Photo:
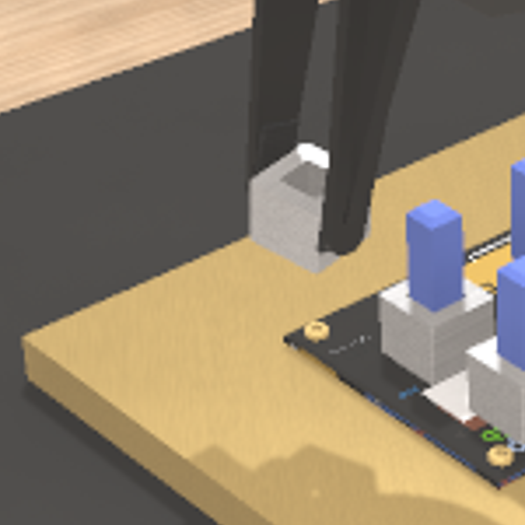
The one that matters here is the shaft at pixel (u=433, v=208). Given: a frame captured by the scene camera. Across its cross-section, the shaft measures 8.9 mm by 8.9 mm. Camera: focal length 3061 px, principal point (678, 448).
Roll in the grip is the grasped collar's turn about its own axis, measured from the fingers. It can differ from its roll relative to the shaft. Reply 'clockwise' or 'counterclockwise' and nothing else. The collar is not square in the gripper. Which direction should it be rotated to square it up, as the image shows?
clockwise
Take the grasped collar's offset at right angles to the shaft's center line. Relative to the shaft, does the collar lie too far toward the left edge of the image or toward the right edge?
It lies too far toward the left edge.
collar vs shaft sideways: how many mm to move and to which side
27.2 mm, right
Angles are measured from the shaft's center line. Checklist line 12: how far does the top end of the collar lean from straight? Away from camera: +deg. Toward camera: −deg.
-5°
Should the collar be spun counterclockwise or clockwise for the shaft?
Clockwise
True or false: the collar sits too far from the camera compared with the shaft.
False
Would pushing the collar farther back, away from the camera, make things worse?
No
